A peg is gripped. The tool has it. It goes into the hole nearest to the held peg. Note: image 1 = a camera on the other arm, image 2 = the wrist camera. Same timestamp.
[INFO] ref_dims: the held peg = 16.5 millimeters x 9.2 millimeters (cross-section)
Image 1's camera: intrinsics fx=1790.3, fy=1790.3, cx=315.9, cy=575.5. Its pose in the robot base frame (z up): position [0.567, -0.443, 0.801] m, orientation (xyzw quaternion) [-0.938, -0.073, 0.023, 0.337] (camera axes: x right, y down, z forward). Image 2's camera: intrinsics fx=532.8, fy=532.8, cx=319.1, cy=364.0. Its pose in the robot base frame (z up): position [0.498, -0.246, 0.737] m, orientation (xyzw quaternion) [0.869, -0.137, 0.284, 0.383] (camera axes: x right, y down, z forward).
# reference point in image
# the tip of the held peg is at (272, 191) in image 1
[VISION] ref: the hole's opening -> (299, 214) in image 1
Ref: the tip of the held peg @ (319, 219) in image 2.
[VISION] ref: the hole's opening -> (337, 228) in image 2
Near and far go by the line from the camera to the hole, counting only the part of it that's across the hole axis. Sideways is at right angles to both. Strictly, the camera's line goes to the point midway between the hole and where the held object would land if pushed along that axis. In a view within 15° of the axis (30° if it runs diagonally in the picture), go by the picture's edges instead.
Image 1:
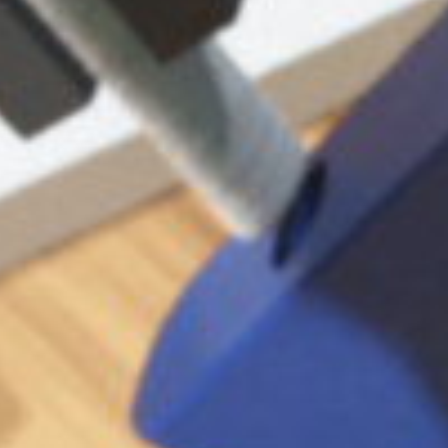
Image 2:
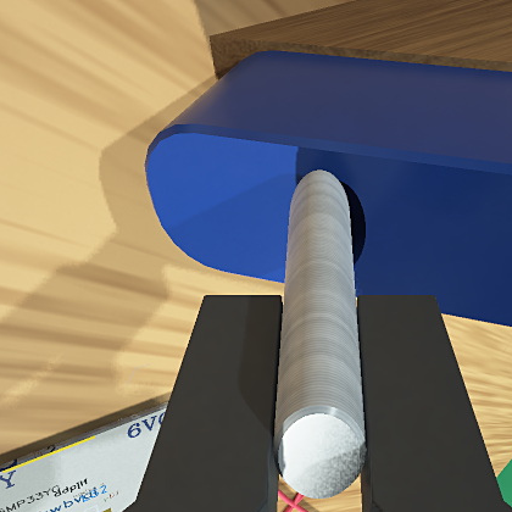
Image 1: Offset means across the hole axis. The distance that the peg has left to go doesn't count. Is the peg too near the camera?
No
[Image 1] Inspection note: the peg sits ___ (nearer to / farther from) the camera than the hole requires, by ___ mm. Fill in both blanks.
Farther from, 3.7 mm
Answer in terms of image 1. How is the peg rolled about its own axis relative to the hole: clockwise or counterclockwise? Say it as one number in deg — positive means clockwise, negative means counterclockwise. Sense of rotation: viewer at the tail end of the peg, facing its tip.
1.1
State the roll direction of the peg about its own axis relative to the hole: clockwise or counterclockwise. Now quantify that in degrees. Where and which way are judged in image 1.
1.1 deg clockwise
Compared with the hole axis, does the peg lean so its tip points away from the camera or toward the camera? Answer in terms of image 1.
away
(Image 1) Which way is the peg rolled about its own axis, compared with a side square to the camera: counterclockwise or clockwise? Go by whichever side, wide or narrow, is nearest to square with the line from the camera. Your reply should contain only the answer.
clockwise
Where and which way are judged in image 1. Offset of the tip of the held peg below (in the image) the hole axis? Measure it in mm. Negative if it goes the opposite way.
-0.4
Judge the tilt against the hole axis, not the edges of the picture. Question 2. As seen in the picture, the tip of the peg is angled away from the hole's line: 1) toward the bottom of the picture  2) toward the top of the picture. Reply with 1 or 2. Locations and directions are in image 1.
1
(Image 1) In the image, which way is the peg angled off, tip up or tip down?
Tip down
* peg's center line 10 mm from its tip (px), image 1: (214, 123)
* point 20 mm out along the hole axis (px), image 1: (141, 107)
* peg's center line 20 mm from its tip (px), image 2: (319, 306)
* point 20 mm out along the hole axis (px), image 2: (295, 309)
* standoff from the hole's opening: 2.9 mm
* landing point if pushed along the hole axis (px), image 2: (325, 209)
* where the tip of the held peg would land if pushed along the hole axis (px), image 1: (293, 206)
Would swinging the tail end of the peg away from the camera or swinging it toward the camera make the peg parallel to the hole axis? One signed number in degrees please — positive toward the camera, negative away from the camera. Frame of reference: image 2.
-7.8
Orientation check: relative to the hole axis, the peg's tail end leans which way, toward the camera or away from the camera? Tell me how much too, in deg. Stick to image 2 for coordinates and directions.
7.8 deg toward
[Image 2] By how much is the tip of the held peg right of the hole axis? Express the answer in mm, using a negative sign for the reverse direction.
-3.1
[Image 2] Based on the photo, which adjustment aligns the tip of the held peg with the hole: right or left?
right
